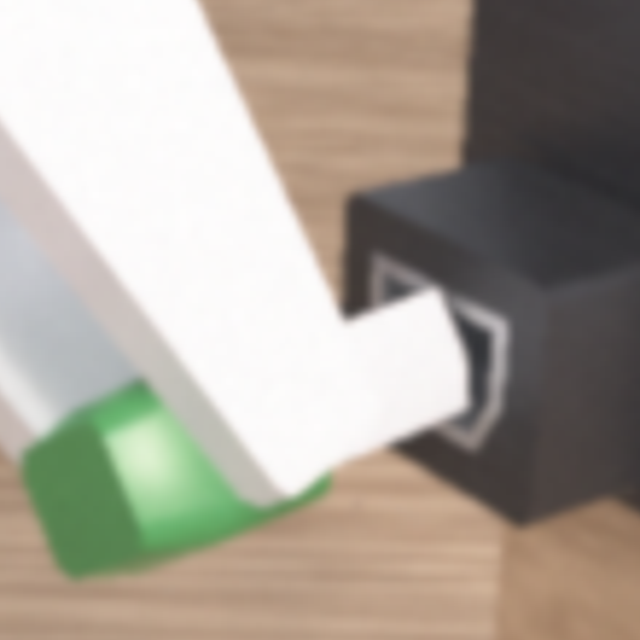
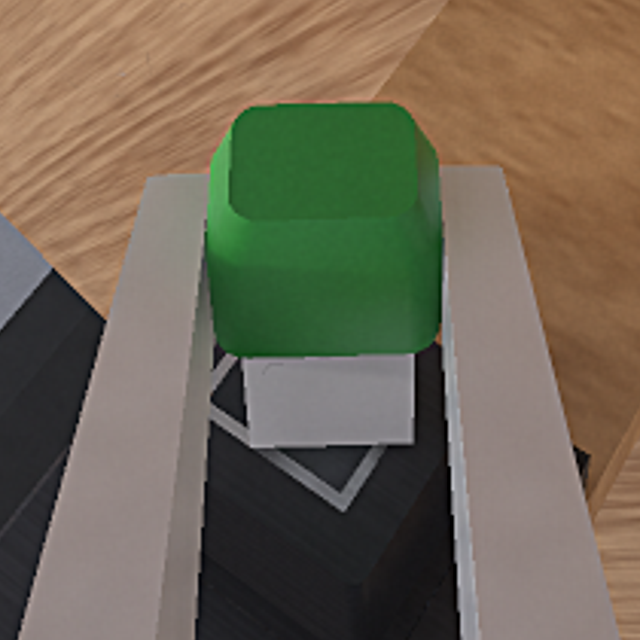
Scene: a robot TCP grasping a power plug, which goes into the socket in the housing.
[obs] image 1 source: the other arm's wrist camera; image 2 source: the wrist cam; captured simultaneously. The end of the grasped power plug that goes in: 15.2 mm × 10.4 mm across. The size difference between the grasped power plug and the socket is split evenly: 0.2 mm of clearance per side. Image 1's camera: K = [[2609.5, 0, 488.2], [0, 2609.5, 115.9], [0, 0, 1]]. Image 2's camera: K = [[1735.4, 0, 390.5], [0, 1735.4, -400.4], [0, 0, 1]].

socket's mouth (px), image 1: (434, 356)
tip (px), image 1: (413, 364)
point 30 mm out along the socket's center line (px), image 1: (147, 439)
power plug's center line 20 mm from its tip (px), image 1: (233, 438)
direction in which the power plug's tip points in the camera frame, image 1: [0.73, -0.25, 0.63]
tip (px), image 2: (331, 393)
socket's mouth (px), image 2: (306, 398)
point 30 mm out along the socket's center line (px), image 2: (291, 232)
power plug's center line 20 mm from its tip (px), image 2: (327, 269)
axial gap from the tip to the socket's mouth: 0.6 mm
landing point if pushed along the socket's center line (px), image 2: (331, 396)
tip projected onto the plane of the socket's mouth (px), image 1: (419, 363)
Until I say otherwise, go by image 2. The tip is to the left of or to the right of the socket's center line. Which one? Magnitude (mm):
2.5 mm right
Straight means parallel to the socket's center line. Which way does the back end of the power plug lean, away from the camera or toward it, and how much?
Away from the camera, 5 degrees.
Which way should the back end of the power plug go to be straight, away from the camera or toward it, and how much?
Toward the camera, 5 degrees.
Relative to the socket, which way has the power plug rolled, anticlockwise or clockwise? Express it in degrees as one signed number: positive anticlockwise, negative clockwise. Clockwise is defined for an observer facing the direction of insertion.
35
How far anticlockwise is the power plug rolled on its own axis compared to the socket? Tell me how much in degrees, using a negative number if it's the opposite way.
35
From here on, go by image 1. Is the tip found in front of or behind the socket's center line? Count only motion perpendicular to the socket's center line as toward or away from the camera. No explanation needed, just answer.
behind
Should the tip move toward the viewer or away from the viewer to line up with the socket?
toward
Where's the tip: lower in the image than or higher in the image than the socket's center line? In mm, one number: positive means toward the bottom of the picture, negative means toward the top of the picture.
0.2
